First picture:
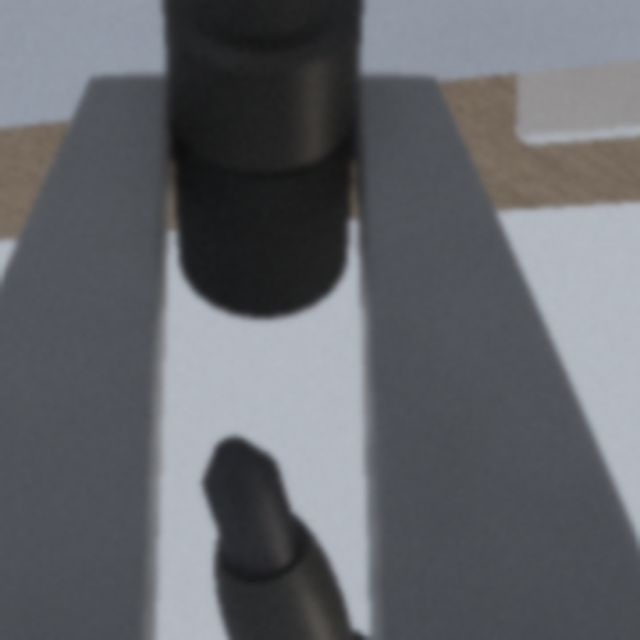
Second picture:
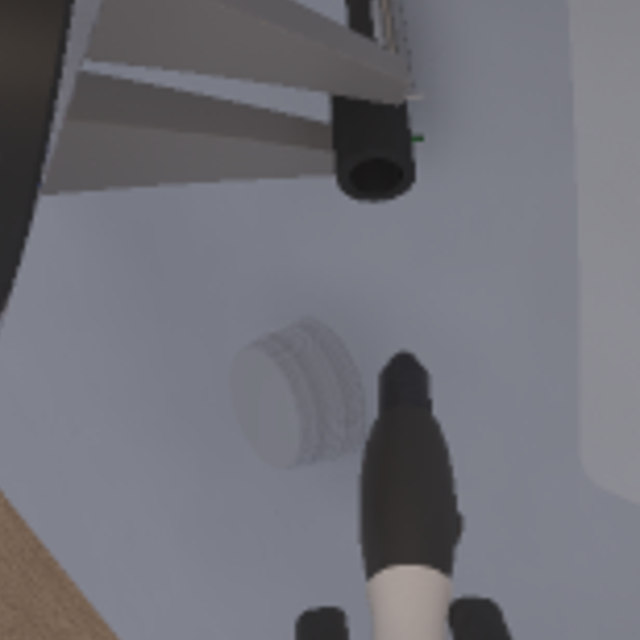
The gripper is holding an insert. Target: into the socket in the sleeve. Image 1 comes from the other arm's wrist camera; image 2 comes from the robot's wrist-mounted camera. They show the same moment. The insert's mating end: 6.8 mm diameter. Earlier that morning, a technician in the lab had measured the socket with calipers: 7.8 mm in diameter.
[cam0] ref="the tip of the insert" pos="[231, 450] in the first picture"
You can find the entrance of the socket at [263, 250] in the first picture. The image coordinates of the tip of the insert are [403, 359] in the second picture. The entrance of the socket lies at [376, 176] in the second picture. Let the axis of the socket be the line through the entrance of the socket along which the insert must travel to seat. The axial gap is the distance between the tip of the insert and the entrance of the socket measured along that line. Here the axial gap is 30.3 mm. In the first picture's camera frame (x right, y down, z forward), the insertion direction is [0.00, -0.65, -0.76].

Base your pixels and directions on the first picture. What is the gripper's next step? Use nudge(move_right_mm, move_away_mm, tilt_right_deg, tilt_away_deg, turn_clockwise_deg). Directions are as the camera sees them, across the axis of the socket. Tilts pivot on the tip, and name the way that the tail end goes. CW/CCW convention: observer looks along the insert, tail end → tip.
nudge(2.6, -2.8, -11, 9, 0)
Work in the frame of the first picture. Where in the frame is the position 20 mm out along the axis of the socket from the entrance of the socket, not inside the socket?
[263, 410]
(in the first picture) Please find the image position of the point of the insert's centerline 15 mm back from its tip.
[265, 556]
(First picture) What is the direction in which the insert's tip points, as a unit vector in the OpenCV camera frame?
[-0.19, -0.75, -0.63]
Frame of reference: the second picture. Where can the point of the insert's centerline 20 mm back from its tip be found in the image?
[406, 470]
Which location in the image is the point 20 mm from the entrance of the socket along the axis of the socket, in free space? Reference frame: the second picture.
[387, 284]
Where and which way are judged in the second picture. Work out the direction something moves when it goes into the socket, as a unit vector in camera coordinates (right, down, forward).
[-0.02, -0.93, 0.37]
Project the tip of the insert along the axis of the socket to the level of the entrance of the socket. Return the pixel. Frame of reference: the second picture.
[385, 191]
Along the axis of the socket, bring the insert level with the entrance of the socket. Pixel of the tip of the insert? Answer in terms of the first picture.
[225, 219]
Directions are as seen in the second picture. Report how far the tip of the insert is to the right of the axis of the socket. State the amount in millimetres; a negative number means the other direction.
1.1
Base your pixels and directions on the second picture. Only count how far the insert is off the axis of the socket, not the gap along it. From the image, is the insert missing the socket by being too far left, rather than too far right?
No
